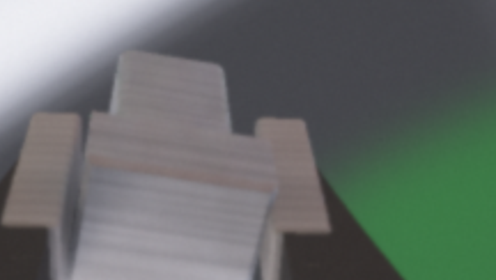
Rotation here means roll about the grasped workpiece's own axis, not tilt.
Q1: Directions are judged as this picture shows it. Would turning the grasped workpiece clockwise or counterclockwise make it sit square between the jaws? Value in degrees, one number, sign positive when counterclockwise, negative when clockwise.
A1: 9
